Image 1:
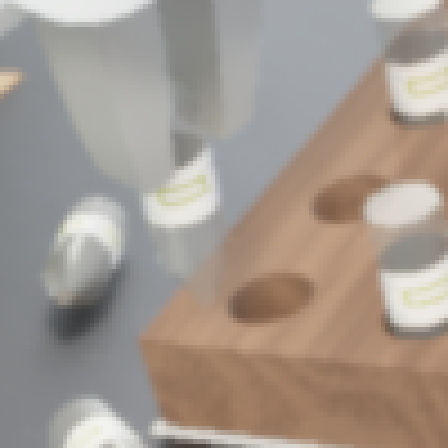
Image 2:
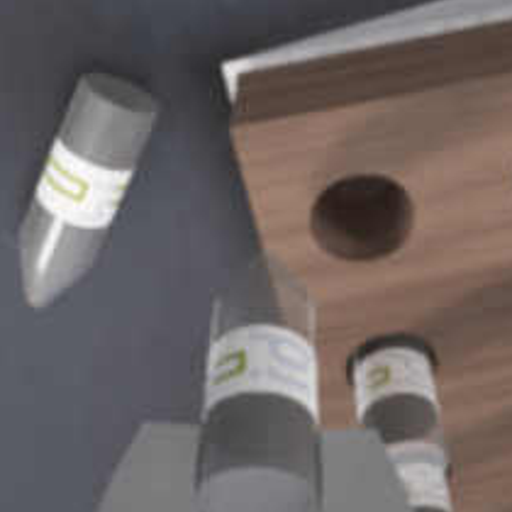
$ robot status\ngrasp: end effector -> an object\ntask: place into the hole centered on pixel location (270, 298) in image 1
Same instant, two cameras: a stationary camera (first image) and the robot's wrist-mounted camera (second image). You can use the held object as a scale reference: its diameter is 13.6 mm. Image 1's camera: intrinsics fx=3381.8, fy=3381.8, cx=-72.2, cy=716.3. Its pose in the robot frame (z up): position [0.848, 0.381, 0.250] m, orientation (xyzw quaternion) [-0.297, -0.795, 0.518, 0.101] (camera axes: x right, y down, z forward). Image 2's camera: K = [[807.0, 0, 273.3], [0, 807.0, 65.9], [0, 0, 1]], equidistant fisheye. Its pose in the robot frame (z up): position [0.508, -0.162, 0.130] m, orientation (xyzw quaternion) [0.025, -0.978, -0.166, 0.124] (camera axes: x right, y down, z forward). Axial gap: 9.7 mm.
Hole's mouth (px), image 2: (362, 219)
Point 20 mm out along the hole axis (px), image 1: (246, 210)

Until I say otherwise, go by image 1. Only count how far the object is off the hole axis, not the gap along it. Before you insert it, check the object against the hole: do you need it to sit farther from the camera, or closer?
Farther

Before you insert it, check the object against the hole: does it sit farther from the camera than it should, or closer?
Closer
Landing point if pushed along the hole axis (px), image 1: (219, 342)
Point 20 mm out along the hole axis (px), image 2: (375, 298)
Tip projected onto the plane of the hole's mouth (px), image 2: (266, 222)
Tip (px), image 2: (265, 258)

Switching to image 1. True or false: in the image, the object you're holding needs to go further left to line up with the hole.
False

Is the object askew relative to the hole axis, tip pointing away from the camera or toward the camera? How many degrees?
2° away

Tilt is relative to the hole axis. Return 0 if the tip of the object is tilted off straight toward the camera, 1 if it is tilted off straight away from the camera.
1
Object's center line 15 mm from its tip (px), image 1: (190, 234)
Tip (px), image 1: (207, 300)

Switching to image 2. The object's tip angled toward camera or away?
toward

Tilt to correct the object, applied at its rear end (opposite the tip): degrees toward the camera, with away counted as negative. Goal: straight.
2°
